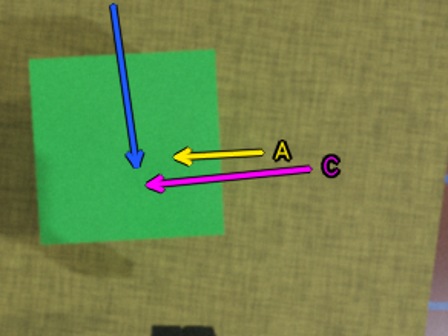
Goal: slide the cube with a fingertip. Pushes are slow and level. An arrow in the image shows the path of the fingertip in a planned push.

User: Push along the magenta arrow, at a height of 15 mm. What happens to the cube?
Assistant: It slides, and turns clockwise by about 25° (seen from above).
